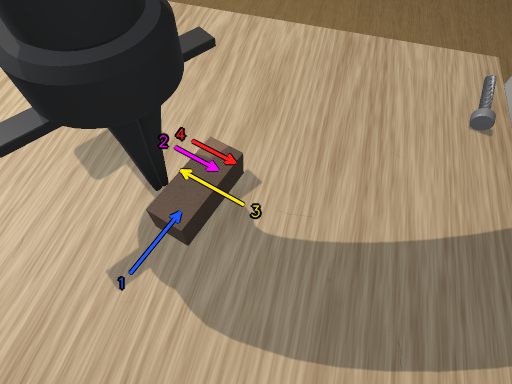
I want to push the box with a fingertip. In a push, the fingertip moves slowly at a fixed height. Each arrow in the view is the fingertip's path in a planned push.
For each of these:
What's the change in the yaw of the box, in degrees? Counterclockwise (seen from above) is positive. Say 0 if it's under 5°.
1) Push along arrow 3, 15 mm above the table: 46
